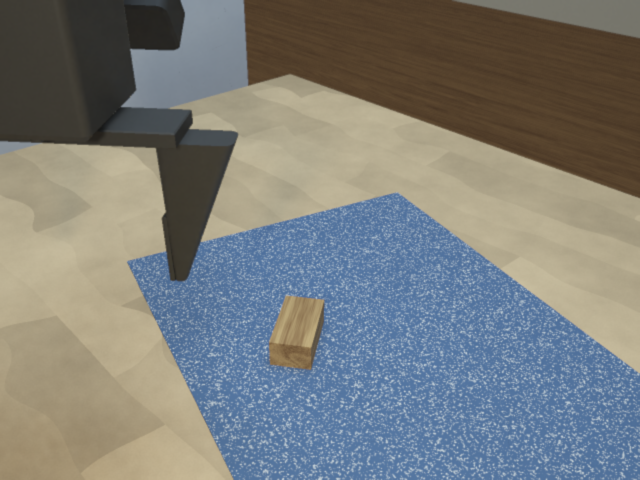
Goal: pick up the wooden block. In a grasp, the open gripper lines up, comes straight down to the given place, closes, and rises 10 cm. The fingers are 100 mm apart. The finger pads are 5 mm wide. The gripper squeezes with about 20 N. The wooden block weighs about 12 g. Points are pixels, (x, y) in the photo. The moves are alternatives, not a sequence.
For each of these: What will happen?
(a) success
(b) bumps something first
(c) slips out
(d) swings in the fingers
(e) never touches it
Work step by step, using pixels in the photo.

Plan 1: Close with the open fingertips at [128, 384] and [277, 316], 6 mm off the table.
Way in: a finger hits the wooden block at [284, 301].
Answer: b

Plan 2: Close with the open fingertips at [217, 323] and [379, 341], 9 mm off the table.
Way in: clear.
The fingers overlap it by 8 mm from their tips.
Width at the pads: 24 mm
Once gripped, the pads press on it head-on.
Weight: about 12 g
Center of mass: [298, 331], 2 mm horizontally from the middle of where it's gripped
The pads can hold that.
Answer: a

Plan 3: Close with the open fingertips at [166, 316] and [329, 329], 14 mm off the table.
Way in: clear.
The fingers overlap it by 3 mm from their tips.
Width at the pads: 24 mm
Once gripped, the pads press on it head-on.
Weight: about 12 g
Center of mass: [298, 331], 2 mm horizontally from the middle of where it's gripped
The pads can hold that.
Answer: a

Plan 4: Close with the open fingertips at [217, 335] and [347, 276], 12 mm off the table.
Way in: clear.
The fingers overlap it by 5 mm from their tips.
They meet a corner or a slope.
That's too steep for friction to hold.
Answer: c

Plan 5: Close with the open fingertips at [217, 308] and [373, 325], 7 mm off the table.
Way in: clear.
The fingers overlap it by 11 mm from their tips.
Width at the pads: 24 mm
Once gripped, the pads press on it about 5° from head-on.
Weight: about 12 g
Center of mass: [298, 331], 15 mm horizontally from the middle of where it's gripped
The pads can hold that.
Answer: a

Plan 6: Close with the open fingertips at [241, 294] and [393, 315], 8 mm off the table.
Way in: clear.
Between the pads: nothing. They close 3 mm to the side of it.
Answer: e

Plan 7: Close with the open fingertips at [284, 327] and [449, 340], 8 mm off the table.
Way in: a finger hits the wooden block at [282, 317].
Answer: b

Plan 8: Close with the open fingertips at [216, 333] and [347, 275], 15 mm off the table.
Way in: clear.
The fingers overlap it by 3 mm from their tips.
They meet a corner or a slope.
That's too steep for friction to hold.
Answer: c
